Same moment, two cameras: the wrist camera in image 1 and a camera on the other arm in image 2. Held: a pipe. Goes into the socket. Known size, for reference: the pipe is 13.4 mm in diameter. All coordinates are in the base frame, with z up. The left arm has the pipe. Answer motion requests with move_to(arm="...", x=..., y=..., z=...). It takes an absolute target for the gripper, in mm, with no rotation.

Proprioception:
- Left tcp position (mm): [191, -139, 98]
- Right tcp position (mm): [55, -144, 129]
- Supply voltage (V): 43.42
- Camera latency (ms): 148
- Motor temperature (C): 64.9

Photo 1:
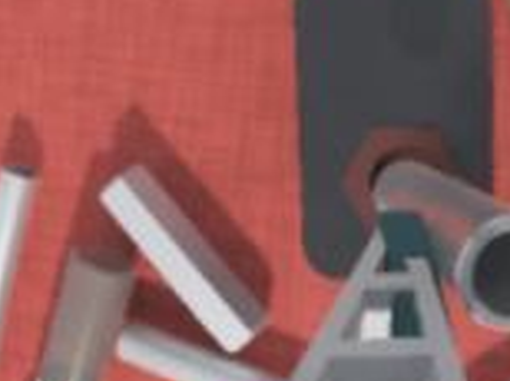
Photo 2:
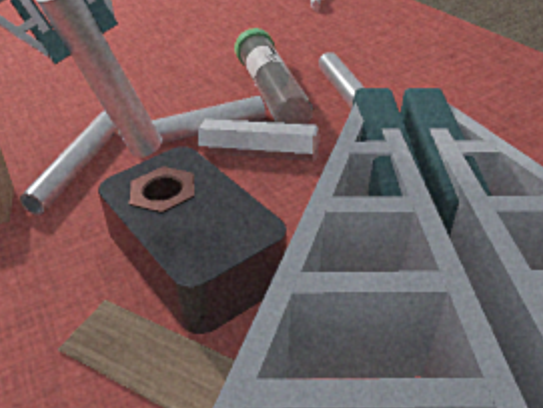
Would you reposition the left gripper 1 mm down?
move_to(arm="left", x=191, y=-139, z=97)
